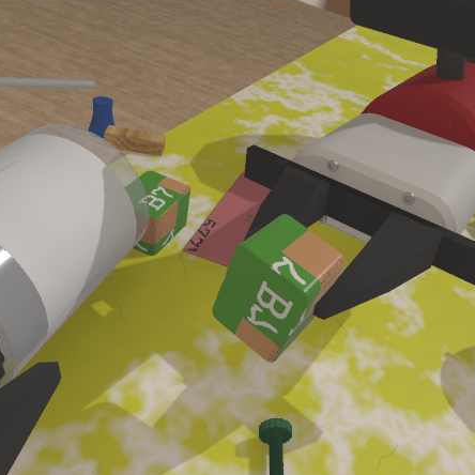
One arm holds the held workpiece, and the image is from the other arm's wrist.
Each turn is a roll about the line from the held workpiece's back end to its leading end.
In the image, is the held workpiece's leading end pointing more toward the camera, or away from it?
Toward
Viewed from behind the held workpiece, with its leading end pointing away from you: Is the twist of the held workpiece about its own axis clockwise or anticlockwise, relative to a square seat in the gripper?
Anticlockwise
